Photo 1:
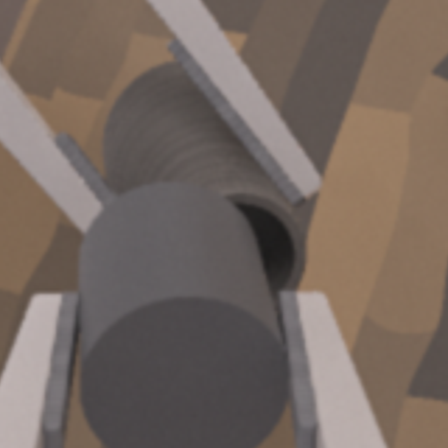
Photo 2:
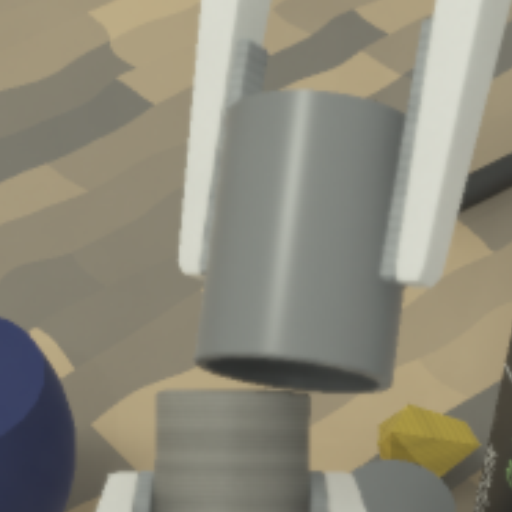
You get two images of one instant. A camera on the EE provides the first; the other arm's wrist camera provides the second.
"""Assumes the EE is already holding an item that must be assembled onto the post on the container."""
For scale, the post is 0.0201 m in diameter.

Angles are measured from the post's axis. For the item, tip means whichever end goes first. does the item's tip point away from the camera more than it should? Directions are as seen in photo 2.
no
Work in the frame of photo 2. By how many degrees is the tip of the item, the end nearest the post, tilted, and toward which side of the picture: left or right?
6° to the left
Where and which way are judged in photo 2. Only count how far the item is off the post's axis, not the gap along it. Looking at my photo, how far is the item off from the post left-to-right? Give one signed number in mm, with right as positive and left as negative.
+7.5 mm
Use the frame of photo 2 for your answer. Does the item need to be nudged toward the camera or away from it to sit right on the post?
Away from it
